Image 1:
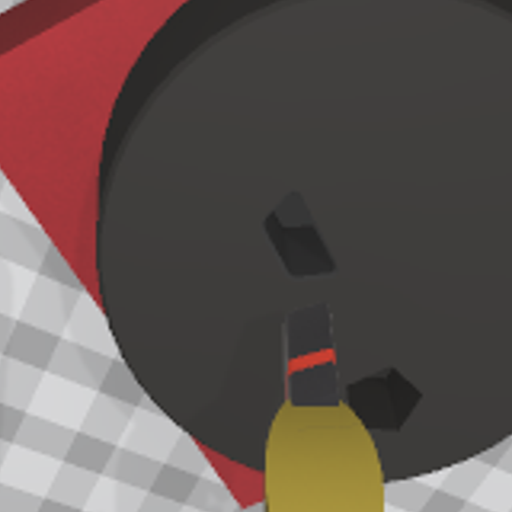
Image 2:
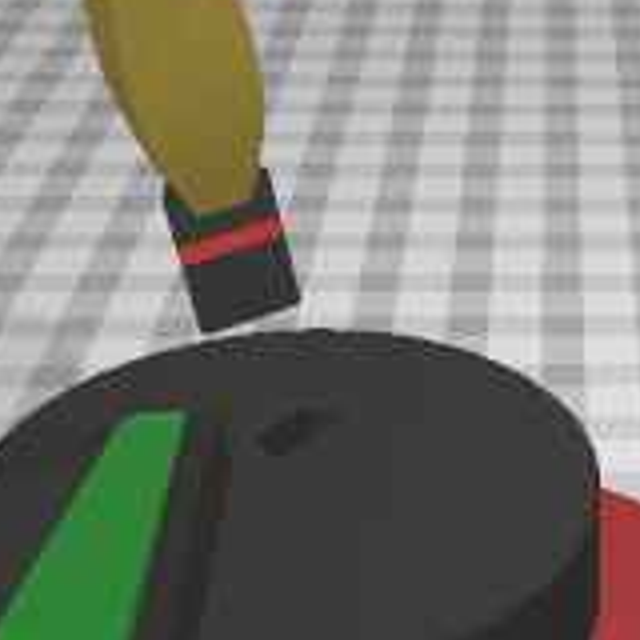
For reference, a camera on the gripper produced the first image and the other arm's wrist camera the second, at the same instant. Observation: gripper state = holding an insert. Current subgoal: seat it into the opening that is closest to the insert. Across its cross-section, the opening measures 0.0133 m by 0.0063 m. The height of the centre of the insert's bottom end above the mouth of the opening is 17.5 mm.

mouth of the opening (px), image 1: (296, 243)
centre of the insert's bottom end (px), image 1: (305, 339)
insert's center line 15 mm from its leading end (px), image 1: (311, 417)
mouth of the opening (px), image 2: (295, 426)
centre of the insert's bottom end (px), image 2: (246, 311)
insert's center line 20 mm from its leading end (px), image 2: (204, 159)
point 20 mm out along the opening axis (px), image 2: (279, 286)
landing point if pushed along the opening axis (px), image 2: (261, 432)
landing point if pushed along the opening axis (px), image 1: (293, 271)

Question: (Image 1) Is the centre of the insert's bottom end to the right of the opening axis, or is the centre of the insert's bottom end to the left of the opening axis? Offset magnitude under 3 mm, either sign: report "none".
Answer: none

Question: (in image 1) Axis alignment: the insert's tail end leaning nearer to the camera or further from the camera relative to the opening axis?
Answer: further

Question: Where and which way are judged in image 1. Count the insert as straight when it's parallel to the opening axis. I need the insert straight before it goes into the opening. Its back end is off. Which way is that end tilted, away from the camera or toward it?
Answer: Away from the camera.

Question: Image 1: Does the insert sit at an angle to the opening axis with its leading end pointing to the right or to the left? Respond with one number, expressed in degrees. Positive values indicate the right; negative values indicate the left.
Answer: 3

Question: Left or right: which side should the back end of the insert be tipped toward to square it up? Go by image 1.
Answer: Right

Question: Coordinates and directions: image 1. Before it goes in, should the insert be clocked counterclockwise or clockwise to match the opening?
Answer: counterclockwise

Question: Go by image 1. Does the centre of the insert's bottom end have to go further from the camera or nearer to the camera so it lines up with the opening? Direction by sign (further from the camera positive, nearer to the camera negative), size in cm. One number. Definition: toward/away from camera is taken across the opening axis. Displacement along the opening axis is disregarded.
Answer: -0.42

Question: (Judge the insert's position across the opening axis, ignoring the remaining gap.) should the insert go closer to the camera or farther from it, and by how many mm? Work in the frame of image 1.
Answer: closer to the camera, 4.2 mm

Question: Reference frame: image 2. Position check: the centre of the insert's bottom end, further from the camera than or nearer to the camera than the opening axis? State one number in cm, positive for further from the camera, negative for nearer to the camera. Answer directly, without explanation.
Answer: -0.08

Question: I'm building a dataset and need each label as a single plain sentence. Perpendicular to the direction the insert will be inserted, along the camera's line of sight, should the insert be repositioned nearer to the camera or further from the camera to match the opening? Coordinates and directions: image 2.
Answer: It should be repositioned further from the camera.
